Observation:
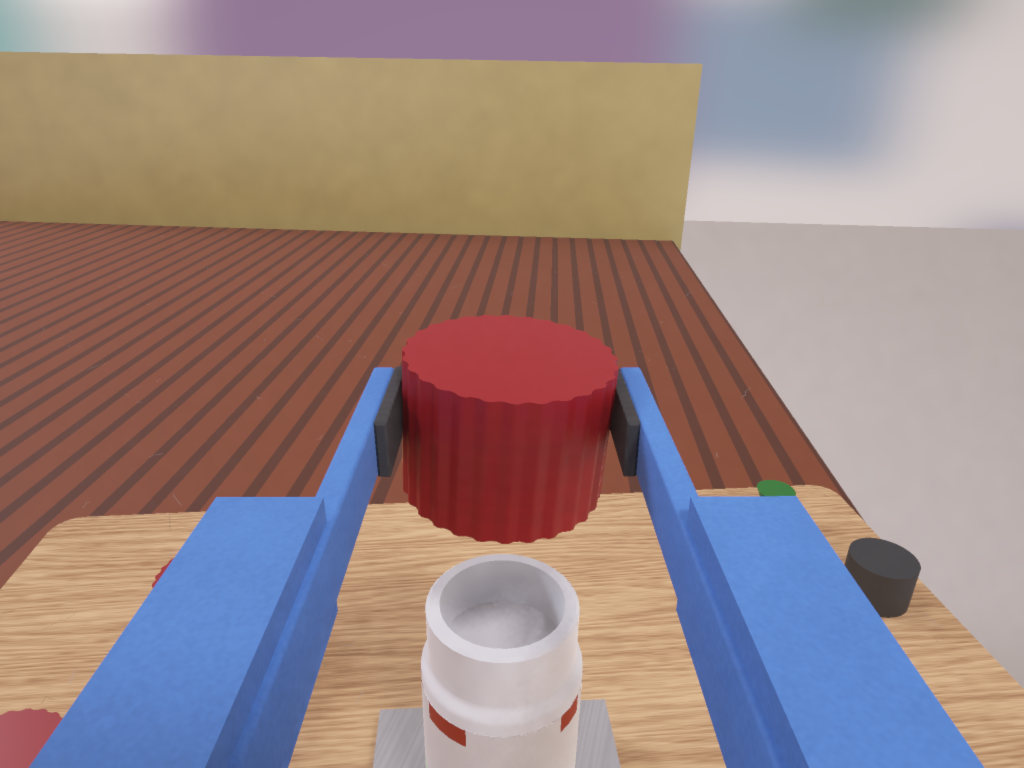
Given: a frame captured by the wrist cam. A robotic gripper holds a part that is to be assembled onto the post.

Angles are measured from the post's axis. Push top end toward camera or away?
away

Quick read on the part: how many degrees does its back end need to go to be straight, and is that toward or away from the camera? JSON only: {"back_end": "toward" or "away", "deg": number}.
{"back_end": "away", "deg": 2}

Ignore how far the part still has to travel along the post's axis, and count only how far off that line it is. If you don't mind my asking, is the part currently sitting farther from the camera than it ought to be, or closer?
farther

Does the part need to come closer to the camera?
Yes.

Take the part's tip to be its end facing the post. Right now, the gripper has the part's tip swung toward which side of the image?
Left

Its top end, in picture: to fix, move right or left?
left
